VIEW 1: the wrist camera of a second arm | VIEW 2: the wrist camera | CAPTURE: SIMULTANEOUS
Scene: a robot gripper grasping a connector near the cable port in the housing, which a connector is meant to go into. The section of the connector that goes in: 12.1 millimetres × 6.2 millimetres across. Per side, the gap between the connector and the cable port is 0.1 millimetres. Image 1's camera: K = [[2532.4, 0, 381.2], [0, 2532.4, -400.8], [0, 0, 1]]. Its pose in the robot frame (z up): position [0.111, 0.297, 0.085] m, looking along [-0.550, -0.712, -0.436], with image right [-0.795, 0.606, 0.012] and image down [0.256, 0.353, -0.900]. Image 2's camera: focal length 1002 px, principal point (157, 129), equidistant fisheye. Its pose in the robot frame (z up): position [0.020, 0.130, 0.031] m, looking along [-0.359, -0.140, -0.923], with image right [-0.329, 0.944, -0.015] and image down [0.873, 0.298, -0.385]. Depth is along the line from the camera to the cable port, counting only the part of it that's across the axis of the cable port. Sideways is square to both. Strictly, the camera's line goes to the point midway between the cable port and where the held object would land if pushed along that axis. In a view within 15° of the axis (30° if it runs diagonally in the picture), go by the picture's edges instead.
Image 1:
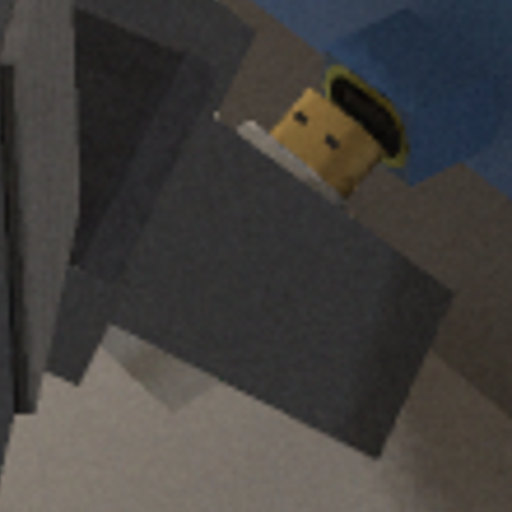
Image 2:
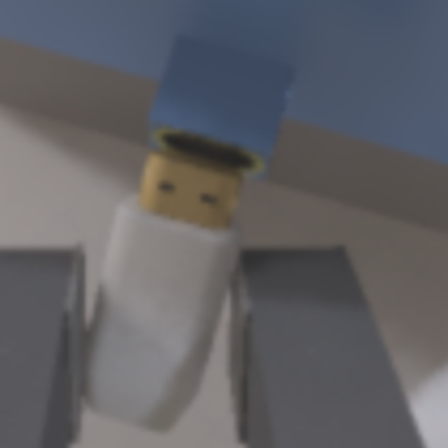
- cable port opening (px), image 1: (365, 116)
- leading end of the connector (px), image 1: (348, 119)
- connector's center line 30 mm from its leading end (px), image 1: (160, 335)
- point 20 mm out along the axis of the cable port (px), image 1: (216, 189)
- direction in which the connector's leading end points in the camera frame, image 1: [0.66, -0.71, 0.25]
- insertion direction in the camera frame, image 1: [0.78, -0.27, 0.57]
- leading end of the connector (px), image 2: (197, 161)
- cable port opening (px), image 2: (208, 151)
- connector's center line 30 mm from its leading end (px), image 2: (140, 378)
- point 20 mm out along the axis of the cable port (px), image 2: (159, 302)
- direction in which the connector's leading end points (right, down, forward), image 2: [0.24, -0.95, -0.19]
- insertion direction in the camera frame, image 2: [0.30, -0.88, 0.36]
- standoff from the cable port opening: 2 mm
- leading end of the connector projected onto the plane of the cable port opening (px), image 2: (201, 149)
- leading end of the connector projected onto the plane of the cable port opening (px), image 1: (360, 113)
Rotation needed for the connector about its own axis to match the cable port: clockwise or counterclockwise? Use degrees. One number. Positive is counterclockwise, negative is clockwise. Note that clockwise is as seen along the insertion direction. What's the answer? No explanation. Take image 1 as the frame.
1
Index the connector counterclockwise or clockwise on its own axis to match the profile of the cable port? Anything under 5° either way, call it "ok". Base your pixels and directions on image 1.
ok
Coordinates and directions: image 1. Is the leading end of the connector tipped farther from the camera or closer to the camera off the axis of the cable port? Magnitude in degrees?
closer, 24°
